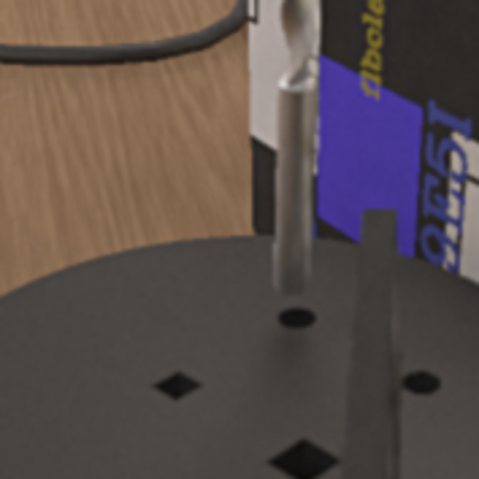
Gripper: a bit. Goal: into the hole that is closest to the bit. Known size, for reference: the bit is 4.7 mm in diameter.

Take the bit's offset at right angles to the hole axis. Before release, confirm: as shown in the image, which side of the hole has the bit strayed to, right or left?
Left
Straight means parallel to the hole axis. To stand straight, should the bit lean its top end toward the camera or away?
away
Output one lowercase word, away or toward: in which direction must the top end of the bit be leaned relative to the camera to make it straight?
away
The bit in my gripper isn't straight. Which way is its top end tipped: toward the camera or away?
Toward the camera.
